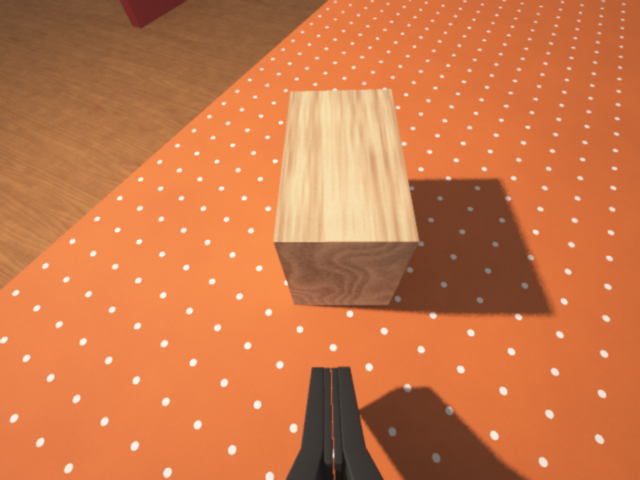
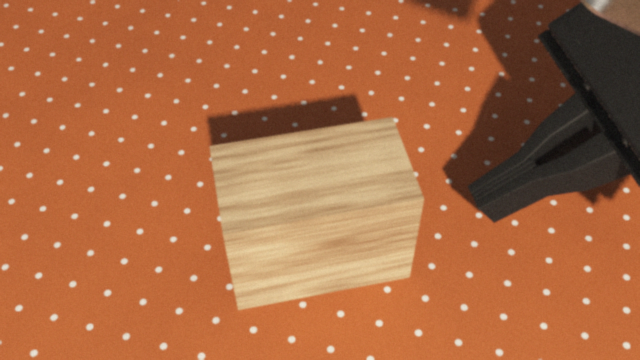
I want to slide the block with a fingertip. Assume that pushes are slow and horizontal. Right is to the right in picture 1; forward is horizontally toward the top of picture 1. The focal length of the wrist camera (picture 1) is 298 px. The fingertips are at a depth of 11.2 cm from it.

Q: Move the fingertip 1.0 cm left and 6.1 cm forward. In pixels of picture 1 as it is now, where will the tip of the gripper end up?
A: (309, 246)

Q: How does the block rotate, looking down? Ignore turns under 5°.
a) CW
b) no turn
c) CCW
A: a

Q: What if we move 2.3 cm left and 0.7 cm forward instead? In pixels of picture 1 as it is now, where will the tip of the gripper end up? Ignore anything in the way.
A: (271, 366)

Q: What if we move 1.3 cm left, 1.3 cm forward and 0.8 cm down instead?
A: (299, 353)
